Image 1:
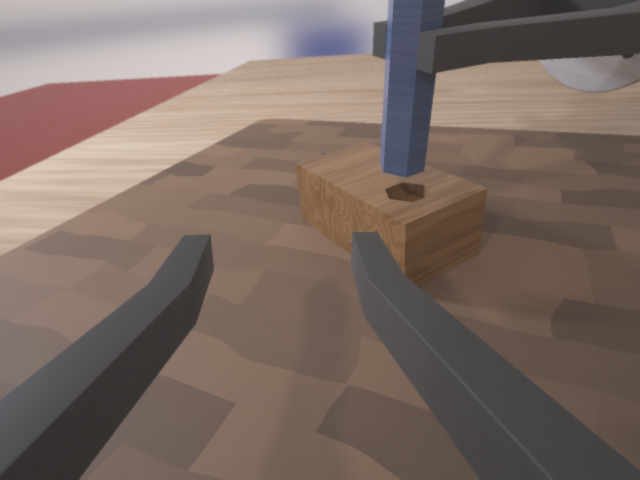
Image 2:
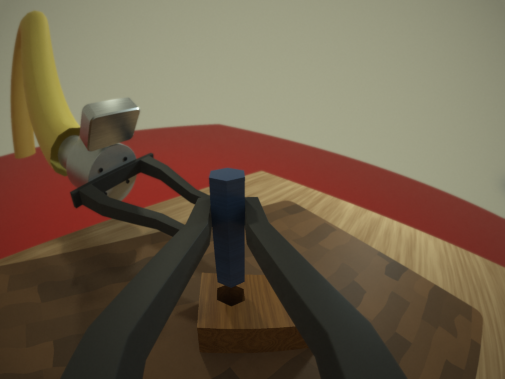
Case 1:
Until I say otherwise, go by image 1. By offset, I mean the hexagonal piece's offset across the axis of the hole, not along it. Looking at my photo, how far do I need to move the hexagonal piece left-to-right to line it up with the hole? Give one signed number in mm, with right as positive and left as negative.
+2 mm

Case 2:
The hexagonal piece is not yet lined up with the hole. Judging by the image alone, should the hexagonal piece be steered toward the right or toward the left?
Toward the right

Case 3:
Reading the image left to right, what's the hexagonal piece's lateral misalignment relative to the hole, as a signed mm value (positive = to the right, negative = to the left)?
-2 mm

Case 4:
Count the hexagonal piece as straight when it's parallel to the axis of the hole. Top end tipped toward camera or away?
toward

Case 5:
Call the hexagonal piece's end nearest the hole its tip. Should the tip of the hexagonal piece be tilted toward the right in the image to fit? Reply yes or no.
yes

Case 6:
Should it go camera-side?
No.

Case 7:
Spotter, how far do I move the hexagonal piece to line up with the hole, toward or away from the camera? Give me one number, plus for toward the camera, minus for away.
-3 mm

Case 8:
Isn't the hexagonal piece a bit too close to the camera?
Yes
